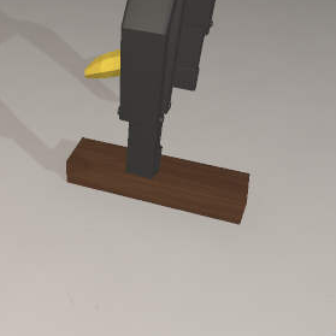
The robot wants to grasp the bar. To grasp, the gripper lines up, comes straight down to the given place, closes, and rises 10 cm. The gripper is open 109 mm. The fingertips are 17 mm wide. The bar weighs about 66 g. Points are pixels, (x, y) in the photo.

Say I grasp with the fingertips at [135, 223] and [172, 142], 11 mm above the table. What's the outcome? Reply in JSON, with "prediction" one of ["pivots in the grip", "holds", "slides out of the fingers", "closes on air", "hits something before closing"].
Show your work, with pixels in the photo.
Way in: clear.
The fingers overlap it by 11 mm from their tips.
Width at the pads: 36 mm
Once gripped, the pads press on it head-on.
Weight: about 66 g
Center of mass: [155, 178], 1 mm horizontally from the middle of where it's gripped
The pads can hold that.
Answer: {"prediction": "holds"}
